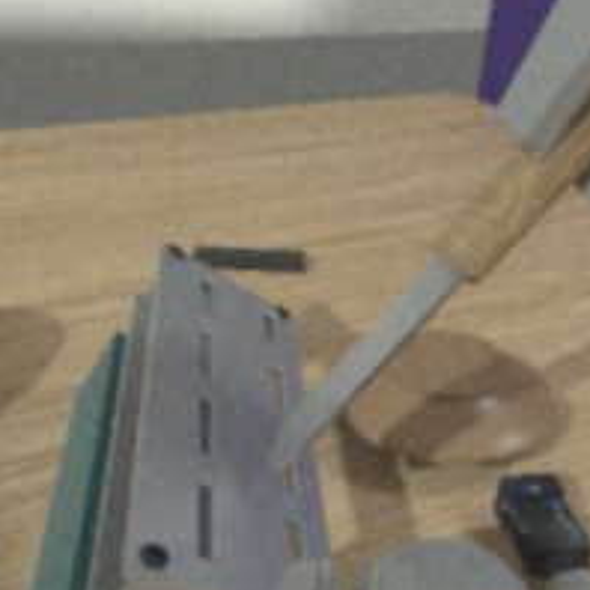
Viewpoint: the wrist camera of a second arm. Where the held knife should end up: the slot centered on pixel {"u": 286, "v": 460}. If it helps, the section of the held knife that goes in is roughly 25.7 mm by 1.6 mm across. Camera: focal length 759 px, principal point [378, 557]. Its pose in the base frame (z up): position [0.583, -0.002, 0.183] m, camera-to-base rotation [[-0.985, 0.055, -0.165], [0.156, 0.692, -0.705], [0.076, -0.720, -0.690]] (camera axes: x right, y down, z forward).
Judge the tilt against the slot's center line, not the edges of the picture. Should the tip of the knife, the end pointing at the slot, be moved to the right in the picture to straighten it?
Yes

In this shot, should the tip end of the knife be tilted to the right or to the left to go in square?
It should be tilted to the right.

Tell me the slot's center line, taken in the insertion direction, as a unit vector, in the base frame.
[0.52, 0.00, -0.85]

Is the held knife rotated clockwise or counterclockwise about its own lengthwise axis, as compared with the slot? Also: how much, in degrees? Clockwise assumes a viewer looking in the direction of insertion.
clockwise, 7°

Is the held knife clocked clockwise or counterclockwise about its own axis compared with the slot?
clockwise

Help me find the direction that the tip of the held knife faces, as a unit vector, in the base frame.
[0.69, 0.23, -0.69]

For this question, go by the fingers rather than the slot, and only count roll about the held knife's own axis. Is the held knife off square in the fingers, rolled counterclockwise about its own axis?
no

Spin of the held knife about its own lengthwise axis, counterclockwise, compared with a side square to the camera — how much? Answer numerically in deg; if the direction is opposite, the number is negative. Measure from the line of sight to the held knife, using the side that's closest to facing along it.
19

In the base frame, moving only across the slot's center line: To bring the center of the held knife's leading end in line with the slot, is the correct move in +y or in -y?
-y

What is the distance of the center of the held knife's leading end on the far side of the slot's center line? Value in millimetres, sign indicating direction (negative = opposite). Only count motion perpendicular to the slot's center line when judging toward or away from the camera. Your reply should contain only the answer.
-19.3

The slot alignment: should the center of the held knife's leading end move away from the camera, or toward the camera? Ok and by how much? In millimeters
away, 19.3 mm

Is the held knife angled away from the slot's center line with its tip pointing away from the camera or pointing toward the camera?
toward

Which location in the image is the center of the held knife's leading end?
[270, 462]

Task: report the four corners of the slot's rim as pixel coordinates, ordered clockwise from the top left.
[277, 430], [288, 436], [296, 491], [283, 486]

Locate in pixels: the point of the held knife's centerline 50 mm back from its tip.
[395, 327]

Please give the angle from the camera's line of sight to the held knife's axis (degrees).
78°

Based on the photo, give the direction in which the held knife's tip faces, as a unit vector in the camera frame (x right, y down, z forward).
[-0.69, 0.69, 0.20]

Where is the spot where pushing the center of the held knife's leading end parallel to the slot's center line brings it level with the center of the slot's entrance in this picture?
[257, 479]

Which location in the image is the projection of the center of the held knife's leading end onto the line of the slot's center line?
[298, 443]
